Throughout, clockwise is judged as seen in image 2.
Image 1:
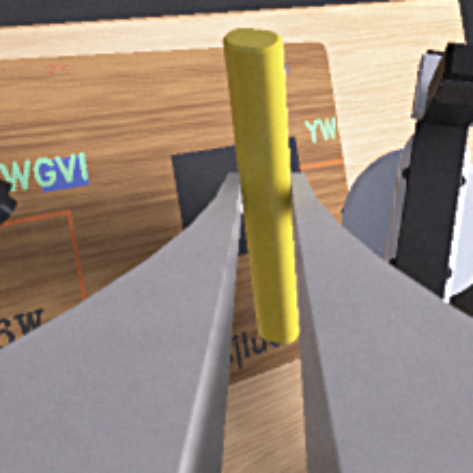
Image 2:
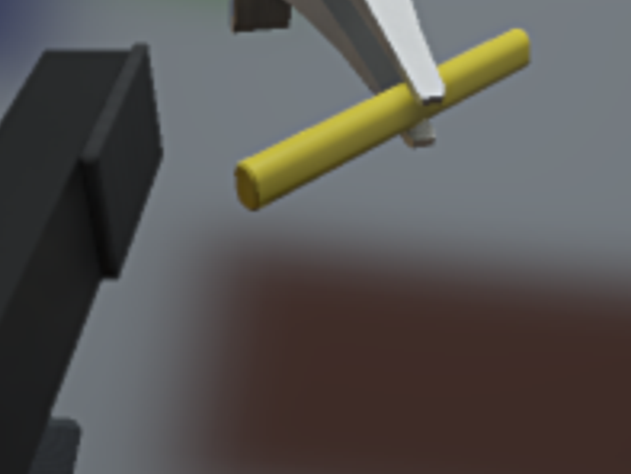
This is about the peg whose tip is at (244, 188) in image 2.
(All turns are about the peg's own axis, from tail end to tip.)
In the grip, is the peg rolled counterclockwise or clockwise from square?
Counterclockwise
